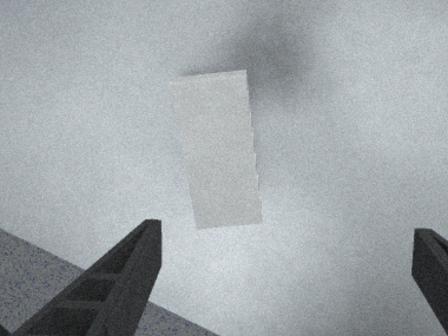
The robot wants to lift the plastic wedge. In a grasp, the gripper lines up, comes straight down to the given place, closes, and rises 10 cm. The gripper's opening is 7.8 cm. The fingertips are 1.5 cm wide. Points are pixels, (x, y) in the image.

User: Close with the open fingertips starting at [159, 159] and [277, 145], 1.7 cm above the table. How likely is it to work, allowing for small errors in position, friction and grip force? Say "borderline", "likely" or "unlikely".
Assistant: borderline
